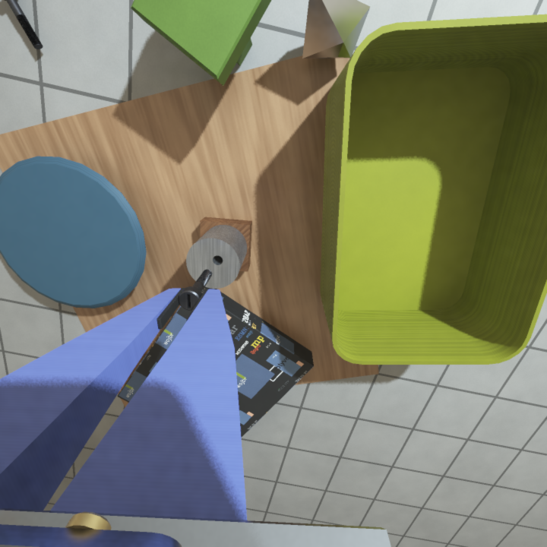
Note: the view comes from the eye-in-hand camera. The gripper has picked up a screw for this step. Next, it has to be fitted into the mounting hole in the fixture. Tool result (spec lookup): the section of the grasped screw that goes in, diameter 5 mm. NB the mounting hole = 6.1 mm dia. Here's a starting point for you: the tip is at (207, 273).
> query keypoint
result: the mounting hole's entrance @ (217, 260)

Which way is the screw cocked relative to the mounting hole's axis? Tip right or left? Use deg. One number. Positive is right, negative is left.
0
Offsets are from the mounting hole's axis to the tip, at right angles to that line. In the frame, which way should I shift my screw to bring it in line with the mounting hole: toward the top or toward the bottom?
bottom
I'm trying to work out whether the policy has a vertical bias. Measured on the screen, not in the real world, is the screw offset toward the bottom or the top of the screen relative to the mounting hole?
Top
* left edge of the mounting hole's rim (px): (212, 260)
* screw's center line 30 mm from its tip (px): (189, 300)
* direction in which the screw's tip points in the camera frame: [0.04, -0.37, 0.93]
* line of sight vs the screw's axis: 27°
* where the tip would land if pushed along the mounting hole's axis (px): (217, 258)
